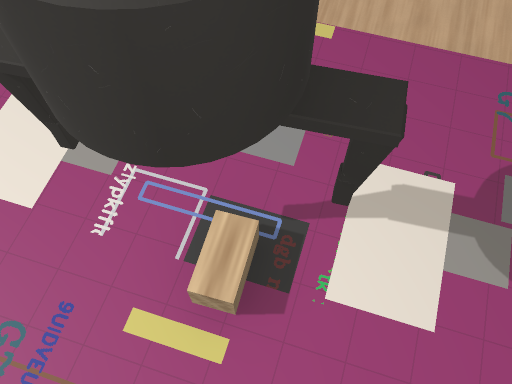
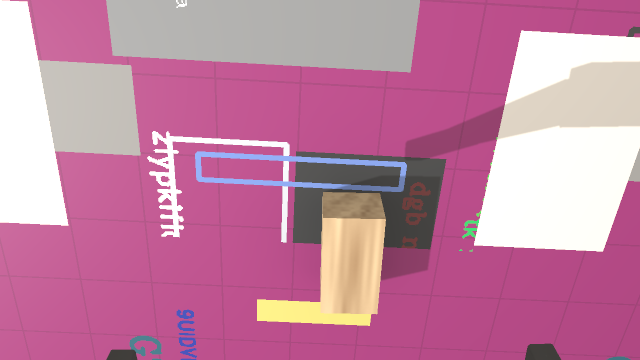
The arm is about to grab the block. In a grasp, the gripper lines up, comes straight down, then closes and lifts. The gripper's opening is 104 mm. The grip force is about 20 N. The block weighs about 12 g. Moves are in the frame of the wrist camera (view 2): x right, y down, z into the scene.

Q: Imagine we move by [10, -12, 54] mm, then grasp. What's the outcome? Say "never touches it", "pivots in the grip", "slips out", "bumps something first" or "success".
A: never touches it

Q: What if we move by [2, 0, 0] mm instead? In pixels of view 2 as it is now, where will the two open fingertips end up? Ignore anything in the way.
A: [145, 358] and [532, 353]
